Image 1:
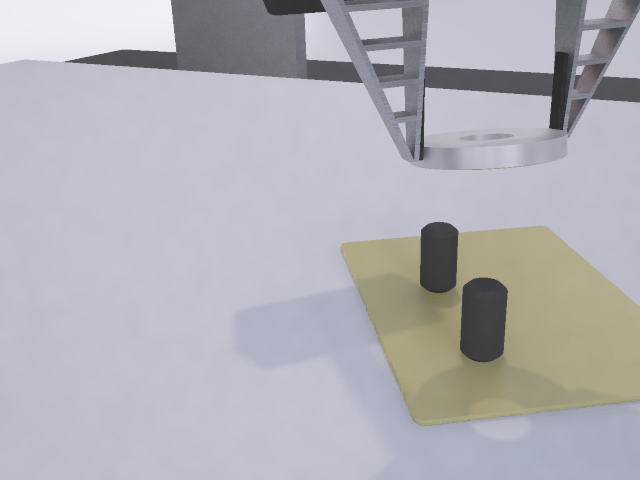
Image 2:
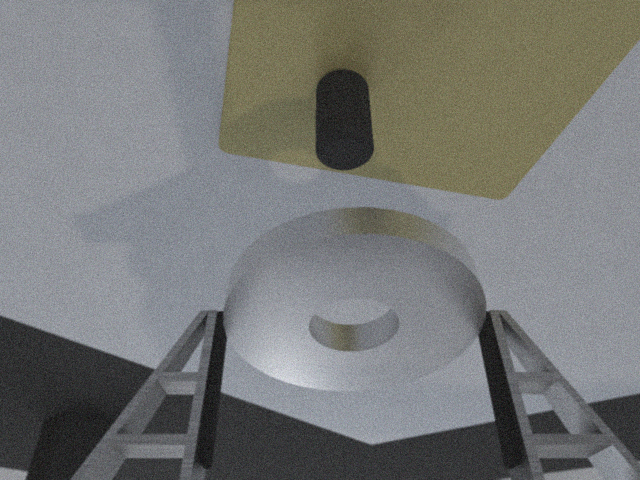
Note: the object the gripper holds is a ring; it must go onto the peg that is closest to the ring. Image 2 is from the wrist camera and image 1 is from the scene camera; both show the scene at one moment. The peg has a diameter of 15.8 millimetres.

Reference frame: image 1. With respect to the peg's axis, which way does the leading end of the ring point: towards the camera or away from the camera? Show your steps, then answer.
Leading end at [486, 157]
10 mm back along its center line: [486, 127]
If it were straight, that would be at [488, 128]
The difference has a component of 1.1 px away from the camera
At about 0.75 px/mm, that's 1.1 / 0.75 = 1.5 mm
Its back end leans asin(1.5 / 10) = 9° that way, so its leading end points towards the camera
Answer: Towards
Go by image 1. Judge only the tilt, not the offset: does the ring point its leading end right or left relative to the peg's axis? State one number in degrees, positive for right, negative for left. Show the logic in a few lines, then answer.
Leading end at [486, 157]
10 mm back along its center line: [486, 127]
If it were straight, that would be at [488, 128]
The difference has a component of 2.5 px left
At about 3.1 px/mm, that's 2.5 / 3.1 = 0.8 mm
Its back end leans asin(0.8 / 10) = 5° that way, so its leading end points right
Answer: 5
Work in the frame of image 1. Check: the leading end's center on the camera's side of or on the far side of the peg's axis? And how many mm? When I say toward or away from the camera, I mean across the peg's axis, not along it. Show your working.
Image 1: leading end at [486, 157], peg at [485, 284]
Image 2: leading end at [351, 299], peg at [344, 155]
Let g be the gap along the axis, d the offset away from image 1's camera, and s the offset to the right in image 1
s ≈ -1.8 mm
In image 1 it looks 42.2 mm out along the axis: 0.9 g + 0.43 d = 42.2
In image 2 it looks 29.7 mm out along the axis: 0.7 g - 0.56 d + 0.44 s = 29.7
Solving: g = 45.6 mm, d = 2.6 mm
Answer: 2.6 mm to the far side
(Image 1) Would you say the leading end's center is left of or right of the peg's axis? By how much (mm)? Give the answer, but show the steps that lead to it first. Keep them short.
Leading end at [486, 157], peg at [485, 284]
Gap along the axis ≈ 45.5 mm
Pushed straight on, it lands at [480, 280]
Its miss has a component of 5.3 px left
Scale that way ≈ 2.87 px/mm
Offset = 5.3 / 2.87 = 1.8 mm
Answer: 1.8 mm left
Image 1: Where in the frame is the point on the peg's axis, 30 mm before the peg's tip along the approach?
[489, 204]
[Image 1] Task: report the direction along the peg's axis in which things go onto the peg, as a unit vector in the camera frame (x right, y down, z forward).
[0.03, 0.92, 0.39]
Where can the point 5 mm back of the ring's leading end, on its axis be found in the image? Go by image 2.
[353, 318]
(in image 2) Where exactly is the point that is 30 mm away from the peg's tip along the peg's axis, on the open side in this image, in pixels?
[348, 247]
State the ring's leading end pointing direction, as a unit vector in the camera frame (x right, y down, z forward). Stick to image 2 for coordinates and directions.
[-0.01, -0.70, 0.71]
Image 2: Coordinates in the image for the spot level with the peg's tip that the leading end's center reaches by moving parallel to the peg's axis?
[345, 146]
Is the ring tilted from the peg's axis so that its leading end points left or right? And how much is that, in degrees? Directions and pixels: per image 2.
1 degree left
